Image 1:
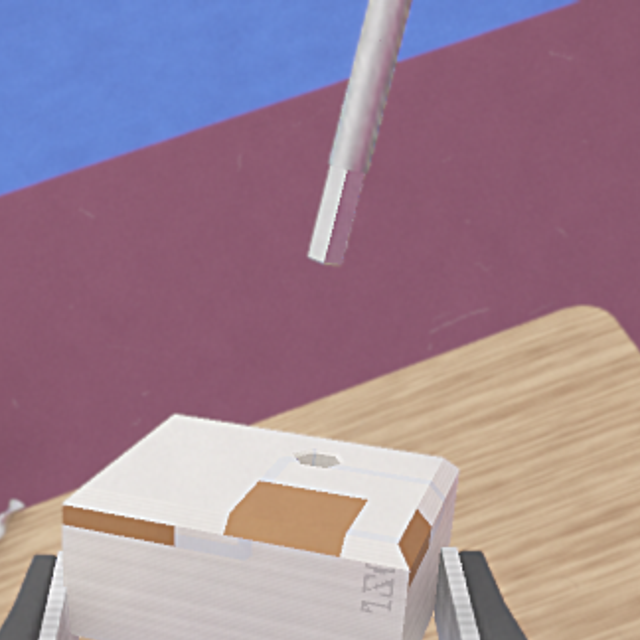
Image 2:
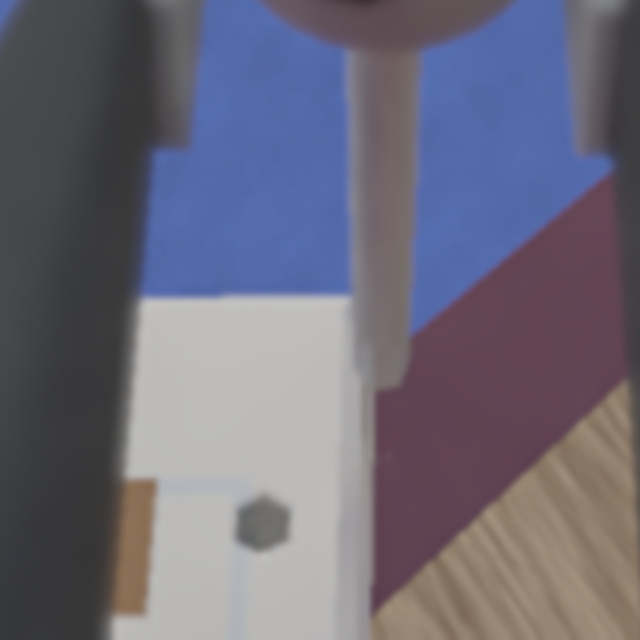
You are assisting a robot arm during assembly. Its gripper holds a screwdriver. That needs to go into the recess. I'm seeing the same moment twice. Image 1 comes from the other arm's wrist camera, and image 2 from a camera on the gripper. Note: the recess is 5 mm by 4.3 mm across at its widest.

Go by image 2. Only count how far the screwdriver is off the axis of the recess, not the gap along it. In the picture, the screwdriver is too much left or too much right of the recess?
Too much right

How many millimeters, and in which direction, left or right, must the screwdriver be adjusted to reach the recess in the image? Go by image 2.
11.0 mm, left

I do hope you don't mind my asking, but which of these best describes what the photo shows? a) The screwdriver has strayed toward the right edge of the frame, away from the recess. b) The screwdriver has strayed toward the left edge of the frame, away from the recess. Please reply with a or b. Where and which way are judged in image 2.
a

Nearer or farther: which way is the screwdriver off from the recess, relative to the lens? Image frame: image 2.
Farther

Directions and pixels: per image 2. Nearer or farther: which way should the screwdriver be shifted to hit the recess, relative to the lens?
Nearer

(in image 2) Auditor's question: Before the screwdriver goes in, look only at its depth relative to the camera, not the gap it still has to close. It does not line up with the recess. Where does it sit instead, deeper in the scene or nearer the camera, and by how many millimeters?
Deeper in the scene, 1.7 mm

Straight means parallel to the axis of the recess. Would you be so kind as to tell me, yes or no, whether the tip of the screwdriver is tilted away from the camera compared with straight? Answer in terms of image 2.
Yes

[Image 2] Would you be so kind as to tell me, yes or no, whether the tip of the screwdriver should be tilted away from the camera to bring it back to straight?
No

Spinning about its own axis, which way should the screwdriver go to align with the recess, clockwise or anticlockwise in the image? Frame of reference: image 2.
It should go anticlockwise.

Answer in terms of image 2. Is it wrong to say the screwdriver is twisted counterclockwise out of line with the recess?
Yes

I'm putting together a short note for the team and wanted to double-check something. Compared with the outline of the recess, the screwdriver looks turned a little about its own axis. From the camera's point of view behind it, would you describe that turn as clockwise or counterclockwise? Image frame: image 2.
Clockwise

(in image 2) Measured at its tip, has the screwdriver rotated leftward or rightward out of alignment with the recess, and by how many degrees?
Leftward, 2°

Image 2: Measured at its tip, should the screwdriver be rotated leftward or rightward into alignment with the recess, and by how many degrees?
Rightward, 2°
